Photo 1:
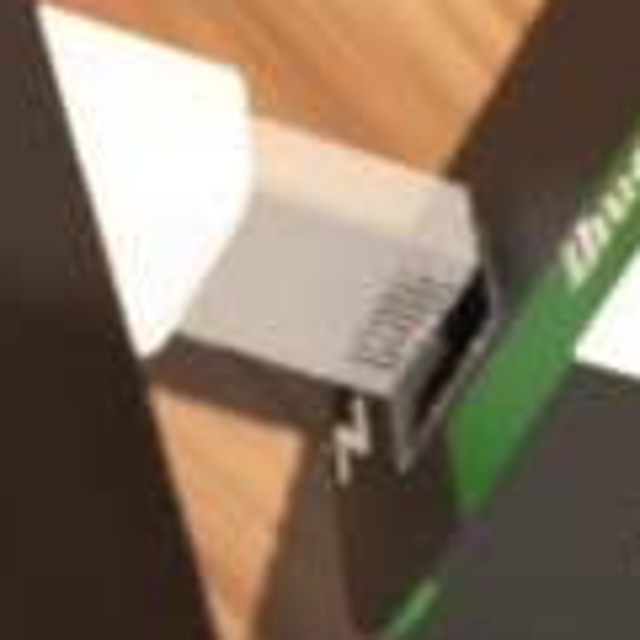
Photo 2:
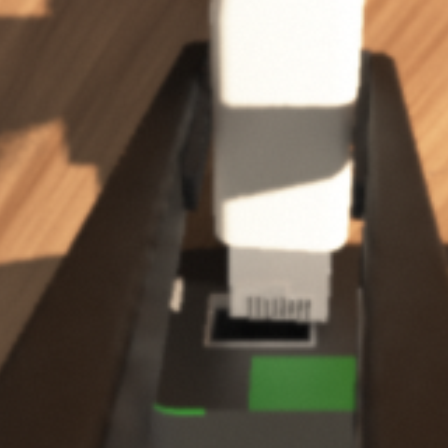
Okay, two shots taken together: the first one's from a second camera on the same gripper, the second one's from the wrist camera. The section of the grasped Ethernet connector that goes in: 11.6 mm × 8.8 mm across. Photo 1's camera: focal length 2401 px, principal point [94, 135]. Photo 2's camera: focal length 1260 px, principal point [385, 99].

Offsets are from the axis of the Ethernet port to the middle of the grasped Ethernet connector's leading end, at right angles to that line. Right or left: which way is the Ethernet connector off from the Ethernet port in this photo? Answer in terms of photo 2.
It's off to the right.

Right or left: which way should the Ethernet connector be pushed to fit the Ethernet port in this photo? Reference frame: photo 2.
It should be pushed to the left.

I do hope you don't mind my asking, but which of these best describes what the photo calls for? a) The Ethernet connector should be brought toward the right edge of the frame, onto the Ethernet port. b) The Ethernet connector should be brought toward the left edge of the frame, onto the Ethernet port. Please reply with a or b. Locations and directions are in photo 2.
b

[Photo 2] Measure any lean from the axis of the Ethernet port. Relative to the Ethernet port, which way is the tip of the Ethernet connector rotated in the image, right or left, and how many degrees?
Left, 2 degrees

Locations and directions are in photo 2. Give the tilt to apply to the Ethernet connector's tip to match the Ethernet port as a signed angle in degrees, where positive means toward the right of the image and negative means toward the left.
+2°

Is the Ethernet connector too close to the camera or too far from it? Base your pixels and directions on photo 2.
Too far

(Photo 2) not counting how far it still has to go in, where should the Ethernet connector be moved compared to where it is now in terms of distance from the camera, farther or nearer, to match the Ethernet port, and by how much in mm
nearer, 1.5 mm

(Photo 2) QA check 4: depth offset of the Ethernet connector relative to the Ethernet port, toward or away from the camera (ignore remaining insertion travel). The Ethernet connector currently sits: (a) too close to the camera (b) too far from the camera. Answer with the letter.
b
